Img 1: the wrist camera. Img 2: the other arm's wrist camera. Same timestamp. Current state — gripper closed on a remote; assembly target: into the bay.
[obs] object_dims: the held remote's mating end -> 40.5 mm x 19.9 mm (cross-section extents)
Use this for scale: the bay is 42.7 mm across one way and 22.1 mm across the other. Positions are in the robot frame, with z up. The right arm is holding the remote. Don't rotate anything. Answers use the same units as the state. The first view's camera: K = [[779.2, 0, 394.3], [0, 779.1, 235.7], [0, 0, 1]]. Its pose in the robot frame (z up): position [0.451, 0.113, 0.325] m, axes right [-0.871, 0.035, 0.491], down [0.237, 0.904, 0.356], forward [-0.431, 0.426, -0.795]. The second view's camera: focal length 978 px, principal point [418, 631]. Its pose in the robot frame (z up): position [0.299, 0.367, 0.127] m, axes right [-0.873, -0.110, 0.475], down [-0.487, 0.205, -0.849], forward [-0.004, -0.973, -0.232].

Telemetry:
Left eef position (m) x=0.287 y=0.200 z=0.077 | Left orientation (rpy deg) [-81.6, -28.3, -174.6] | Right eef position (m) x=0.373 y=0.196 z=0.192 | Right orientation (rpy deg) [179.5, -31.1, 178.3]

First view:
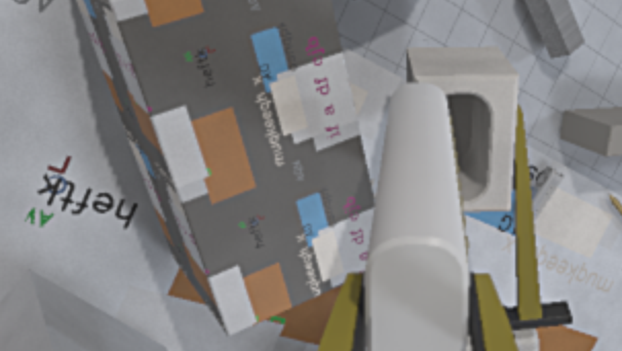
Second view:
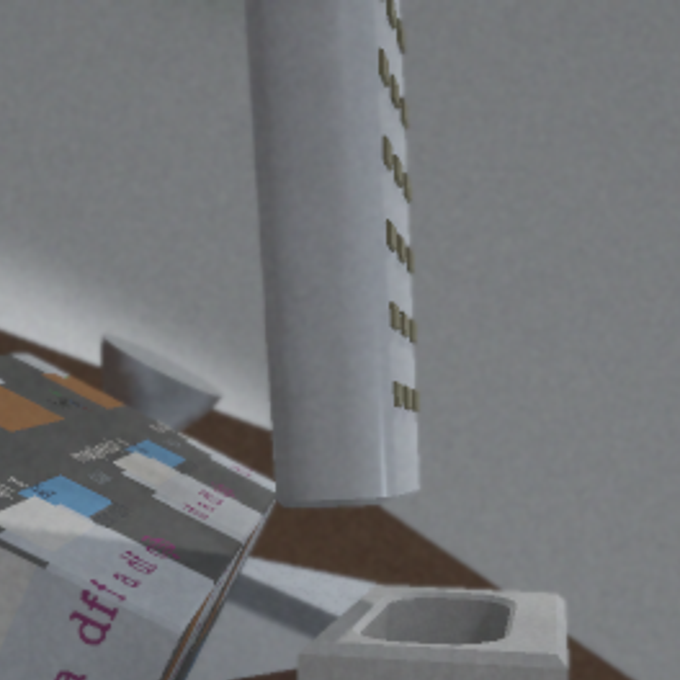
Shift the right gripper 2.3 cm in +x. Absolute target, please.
x=0.396 y=0.196 z=0.192
